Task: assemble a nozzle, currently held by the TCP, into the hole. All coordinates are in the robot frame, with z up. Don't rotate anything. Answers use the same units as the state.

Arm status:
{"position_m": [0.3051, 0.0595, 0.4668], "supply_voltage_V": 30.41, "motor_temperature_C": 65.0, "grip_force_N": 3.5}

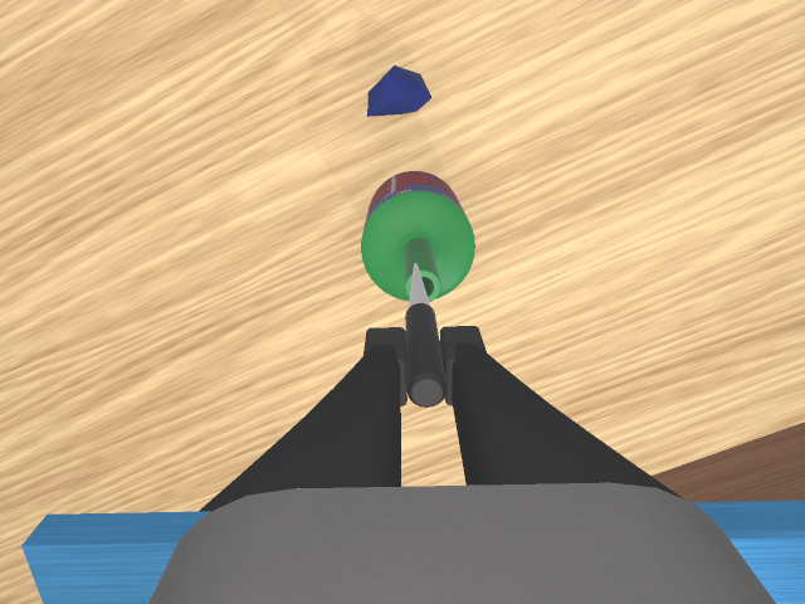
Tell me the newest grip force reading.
3.5 N
